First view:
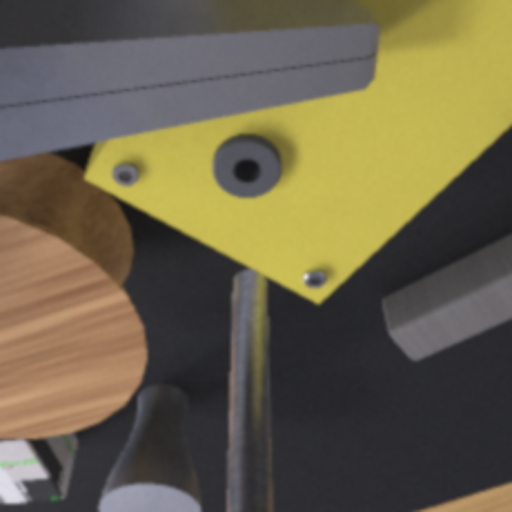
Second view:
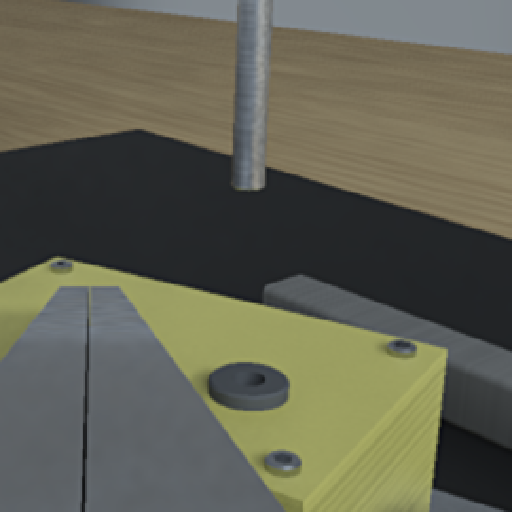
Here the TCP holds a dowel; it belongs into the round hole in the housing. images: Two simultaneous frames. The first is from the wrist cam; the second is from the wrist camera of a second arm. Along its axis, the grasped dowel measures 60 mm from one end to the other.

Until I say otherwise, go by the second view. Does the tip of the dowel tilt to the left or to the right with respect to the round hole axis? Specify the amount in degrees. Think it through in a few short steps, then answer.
Tip at [248, 186]
20 mm back along its center line: [253, 40]
If it were straight, that would be at [253, 40]
The difference has a component of 0.0 px to the right
At about 7.65 px/mm, that's 0.0 / 7.65 = 0.0 mm
Its rear end leans asin(0.0 / 20) = 0° that way
Answer: 0 degrees
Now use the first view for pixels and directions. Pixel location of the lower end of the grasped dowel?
[250, 281]
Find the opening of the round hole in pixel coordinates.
[247, 171]
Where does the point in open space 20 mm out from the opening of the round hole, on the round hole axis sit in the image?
[246, 244]
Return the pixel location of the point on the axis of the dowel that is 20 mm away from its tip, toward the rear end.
[250, 396]
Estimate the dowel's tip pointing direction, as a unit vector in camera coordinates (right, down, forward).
[0.00, -0.67, 0.75]
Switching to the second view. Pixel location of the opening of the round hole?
[248, 378]
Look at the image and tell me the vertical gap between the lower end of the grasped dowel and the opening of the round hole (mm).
29.5 mm
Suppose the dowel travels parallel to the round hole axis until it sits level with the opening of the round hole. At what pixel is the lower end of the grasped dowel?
[241, 377]
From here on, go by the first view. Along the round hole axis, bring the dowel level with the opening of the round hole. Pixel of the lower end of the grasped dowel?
[250, 165]
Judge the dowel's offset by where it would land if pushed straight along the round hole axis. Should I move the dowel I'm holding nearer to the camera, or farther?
I should move it farther.
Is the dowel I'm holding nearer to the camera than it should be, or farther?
It's nearer than it should be.
